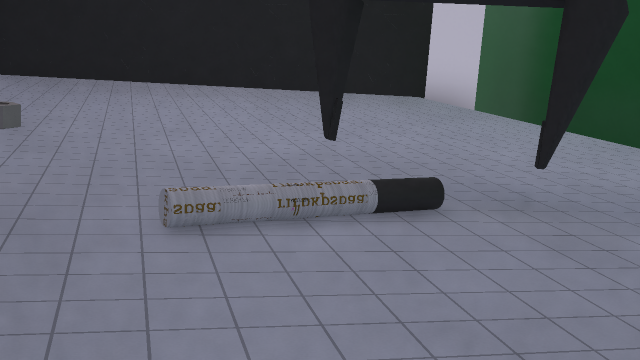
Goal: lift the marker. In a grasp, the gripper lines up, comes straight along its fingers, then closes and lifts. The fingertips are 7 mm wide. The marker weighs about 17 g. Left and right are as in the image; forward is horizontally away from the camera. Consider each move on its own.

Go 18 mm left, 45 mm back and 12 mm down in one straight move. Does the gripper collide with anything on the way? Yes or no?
No

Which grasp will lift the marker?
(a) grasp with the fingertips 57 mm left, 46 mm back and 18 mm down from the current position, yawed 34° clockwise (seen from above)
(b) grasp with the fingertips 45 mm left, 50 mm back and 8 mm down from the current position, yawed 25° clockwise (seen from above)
(a)

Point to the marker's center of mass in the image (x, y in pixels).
(314, 199)

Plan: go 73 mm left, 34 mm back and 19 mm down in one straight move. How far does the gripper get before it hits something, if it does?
All the way

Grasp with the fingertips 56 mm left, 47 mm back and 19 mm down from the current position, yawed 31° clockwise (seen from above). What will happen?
It's held firmly, and lifts cleanly.

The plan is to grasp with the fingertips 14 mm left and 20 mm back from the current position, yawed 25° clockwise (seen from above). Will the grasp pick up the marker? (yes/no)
no

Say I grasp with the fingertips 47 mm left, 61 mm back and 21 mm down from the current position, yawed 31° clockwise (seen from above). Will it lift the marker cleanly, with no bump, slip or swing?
Yes

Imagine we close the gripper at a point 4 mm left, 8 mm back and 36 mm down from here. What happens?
A finger hits the table on the way in.

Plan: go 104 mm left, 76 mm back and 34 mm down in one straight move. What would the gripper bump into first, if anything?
The table

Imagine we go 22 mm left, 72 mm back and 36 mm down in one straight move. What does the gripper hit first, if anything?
The table

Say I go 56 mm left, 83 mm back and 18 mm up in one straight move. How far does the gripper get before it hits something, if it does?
All the way
